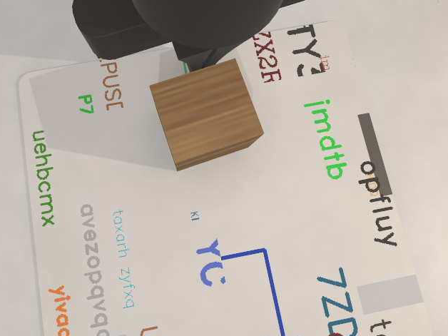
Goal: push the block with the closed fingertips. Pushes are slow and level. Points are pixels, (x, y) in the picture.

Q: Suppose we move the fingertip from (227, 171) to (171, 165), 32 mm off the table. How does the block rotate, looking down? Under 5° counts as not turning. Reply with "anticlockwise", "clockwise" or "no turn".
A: clockwise
